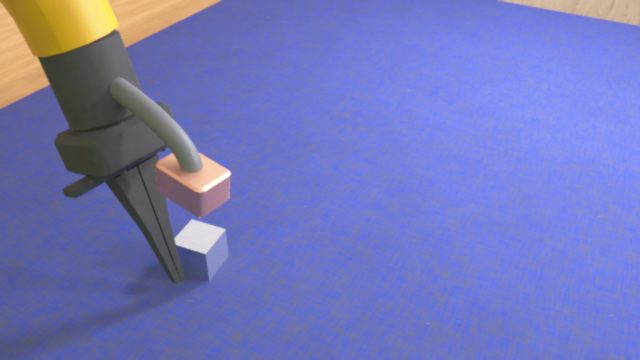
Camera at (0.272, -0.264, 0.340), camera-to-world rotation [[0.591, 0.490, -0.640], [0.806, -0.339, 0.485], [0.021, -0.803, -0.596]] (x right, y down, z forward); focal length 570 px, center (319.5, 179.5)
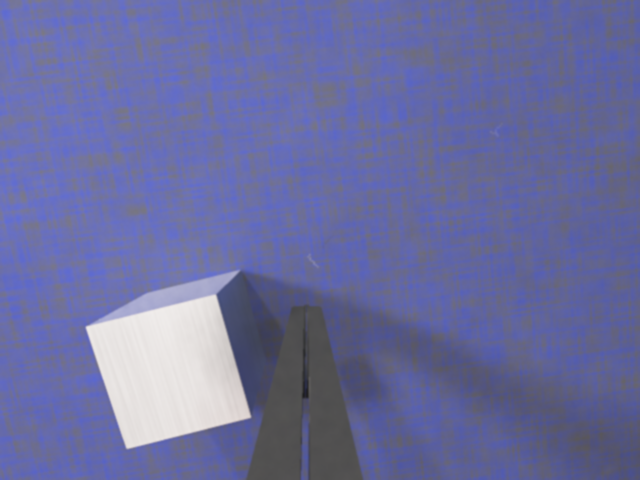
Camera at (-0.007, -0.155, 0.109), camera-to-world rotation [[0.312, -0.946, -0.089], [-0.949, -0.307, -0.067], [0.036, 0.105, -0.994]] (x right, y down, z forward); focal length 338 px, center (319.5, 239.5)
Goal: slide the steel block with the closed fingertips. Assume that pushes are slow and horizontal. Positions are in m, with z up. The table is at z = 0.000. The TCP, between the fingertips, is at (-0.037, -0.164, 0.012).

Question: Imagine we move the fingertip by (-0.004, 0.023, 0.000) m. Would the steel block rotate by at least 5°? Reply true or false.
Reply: true
